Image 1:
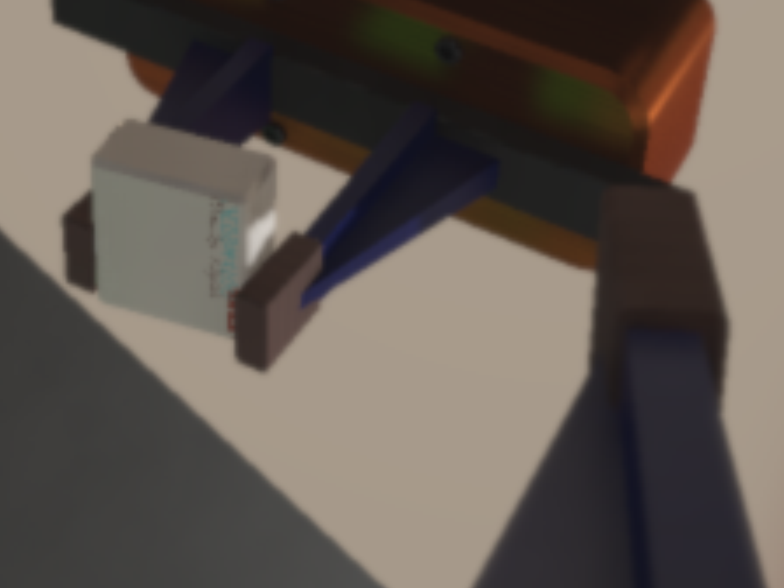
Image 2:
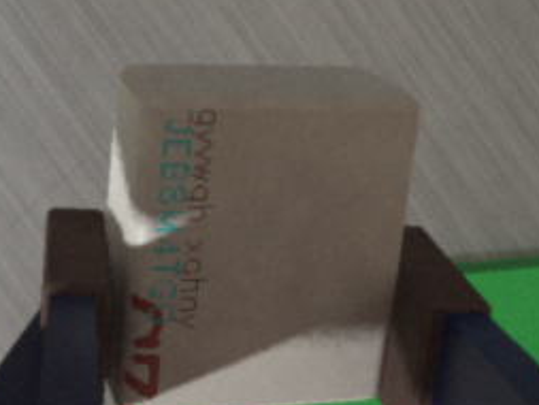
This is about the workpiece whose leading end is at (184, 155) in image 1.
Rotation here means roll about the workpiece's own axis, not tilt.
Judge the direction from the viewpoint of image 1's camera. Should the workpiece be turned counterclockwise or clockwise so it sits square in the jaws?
clockwise
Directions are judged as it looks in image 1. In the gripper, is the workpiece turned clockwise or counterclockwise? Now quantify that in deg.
counterclockwise, 10 degrees
